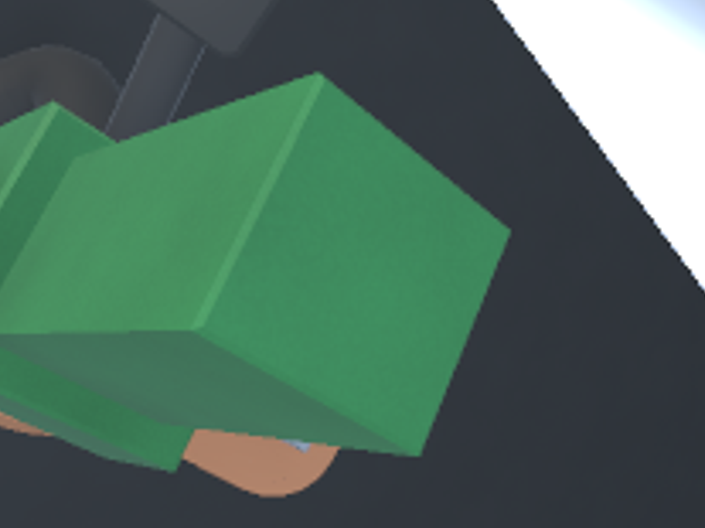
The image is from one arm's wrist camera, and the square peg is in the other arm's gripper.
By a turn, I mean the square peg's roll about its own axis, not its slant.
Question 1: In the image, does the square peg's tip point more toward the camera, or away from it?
Toward
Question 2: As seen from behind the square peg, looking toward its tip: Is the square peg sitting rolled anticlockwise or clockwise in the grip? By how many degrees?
4° clockwise
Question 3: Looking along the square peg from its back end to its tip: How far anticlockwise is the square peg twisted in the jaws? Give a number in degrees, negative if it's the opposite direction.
-4
